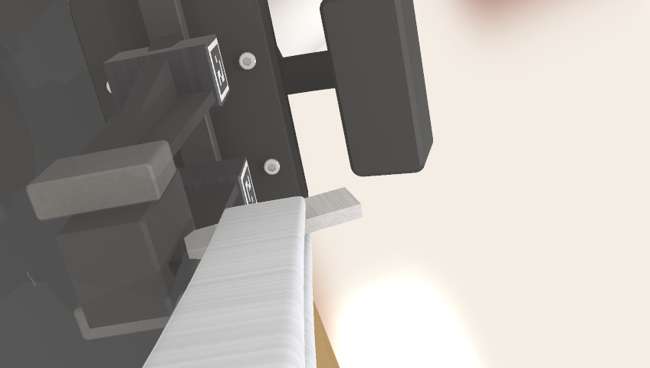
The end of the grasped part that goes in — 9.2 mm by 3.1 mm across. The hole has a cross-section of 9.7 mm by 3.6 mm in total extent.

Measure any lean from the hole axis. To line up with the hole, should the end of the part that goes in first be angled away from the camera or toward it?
away
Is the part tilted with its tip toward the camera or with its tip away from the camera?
It's tilted 17° with its tip toward the camera.
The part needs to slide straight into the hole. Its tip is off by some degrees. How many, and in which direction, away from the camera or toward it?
17 degrees, toward the camera.
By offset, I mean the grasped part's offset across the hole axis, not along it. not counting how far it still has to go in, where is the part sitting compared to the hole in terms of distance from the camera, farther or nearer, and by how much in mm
farther, 4.0 mm
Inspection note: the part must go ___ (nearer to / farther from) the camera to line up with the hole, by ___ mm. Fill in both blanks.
Nearer to, 4.0 mm
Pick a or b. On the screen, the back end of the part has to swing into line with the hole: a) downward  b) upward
a
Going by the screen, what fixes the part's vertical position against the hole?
Bring it lower
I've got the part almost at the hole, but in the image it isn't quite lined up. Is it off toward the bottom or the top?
top
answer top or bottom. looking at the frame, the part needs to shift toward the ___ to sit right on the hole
bottom
